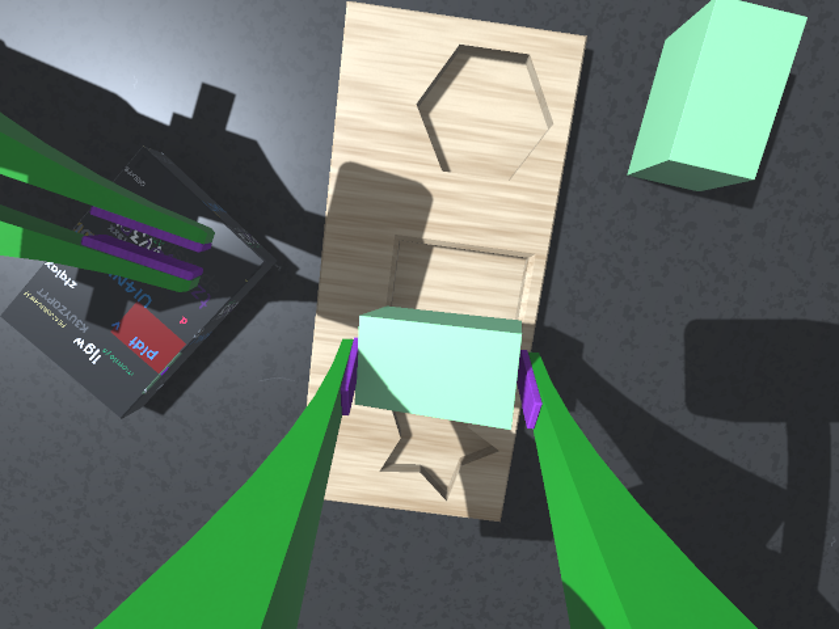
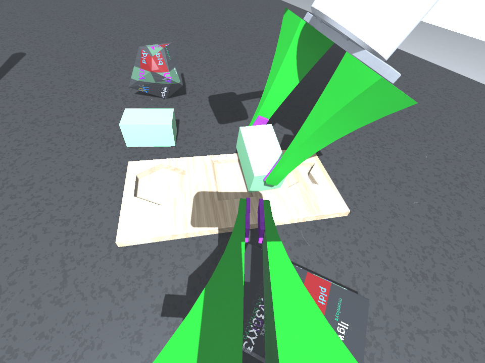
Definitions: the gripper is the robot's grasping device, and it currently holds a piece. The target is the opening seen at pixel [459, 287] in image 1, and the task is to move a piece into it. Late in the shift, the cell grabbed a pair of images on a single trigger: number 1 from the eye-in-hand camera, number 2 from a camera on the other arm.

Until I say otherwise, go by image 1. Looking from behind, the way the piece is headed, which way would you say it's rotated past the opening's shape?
Counterclockwise.
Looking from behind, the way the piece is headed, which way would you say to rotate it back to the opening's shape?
Clockwise.
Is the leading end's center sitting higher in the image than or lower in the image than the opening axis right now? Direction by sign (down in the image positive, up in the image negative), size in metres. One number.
0.0242
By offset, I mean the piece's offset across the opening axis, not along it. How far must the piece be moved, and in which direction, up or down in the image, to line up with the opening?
24.2 mm up
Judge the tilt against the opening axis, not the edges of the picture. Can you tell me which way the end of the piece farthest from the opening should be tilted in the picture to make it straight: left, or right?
Right
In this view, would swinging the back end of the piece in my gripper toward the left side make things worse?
Yes
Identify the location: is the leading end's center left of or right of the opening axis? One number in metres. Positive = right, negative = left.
-0.0048
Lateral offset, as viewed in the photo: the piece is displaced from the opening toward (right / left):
Left
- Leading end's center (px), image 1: (448, 351)
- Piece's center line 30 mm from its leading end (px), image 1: (433, 371)
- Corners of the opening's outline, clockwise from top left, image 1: (399, 240), (530, 258), (517, 334), (389, 317)
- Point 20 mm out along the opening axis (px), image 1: (463, 292)
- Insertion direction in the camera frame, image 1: [0.00, -0.15, 0.99]
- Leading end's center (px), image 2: (257, 166)
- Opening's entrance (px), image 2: (231, 176)
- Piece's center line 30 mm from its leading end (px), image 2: (263, 148)
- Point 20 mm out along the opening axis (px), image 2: (232, 161)
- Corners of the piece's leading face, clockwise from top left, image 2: (236, 146), (264, 143), (280, 187), (248, 192)
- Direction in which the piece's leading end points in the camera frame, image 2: [-0.13, 0.48, 0.87]
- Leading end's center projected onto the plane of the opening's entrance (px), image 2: (255, 174)
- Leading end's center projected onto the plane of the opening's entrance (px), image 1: (446, 345)
